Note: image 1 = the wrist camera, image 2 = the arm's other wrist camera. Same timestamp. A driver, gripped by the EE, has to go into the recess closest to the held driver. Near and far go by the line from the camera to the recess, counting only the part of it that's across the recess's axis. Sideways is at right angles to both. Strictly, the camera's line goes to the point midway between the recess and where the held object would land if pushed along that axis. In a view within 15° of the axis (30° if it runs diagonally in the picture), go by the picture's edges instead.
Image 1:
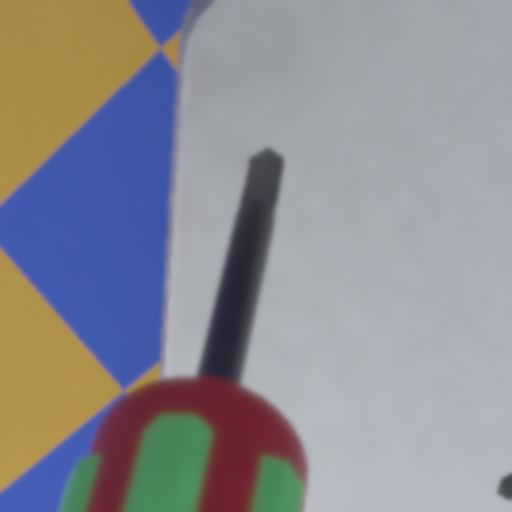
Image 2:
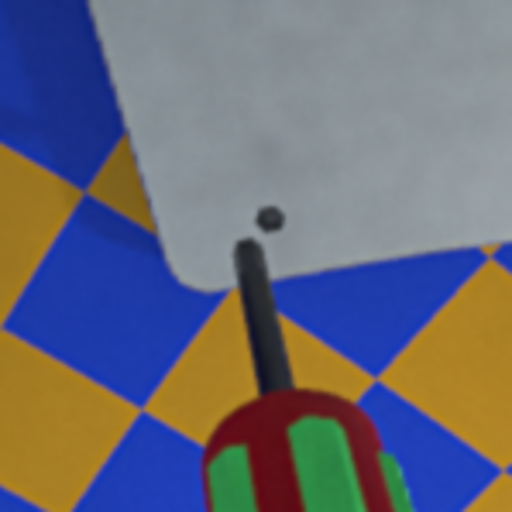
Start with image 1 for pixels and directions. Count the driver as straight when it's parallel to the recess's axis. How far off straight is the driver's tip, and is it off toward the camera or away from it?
4.1°, toward the camera
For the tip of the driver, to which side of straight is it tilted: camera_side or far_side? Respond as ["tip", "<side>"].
["tip", "camera_side"]
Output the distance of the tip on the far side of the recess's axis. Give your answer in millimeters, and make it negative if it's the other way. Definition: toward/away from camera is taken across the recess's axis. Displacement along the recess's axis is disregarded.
-3.2
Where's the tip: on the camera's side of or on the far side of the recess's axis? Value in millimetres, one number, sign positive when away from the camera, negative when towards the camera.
-3.2
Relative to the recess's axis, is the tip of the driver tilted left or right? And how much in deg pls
right, 14.4 degrees
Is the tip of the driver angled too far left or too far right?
Too far right
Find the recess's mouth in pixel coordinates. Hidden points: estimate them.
(265, 169)
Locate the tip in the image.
(266, 172)
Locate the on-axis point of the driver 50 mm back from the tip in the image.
(202, 453)
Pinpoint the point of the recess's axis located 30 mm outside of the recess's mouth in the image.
(294, 275)
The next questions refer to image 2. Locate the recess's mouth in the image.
(270, 219)
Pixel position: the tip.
(247, 249)
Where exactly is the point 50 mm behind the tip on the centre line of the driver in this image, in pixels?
(288, 446)
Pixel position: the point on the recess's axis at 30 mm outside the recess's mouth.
(249, 284)
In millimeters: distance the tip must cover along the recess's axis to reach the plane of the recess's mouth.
9.5 mm
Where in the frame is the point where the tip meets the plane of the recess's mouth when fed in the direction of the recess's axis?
(253, 230)
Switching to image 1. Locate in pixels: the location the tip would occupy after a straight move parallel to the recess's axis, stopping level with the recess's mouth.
(258, 142)
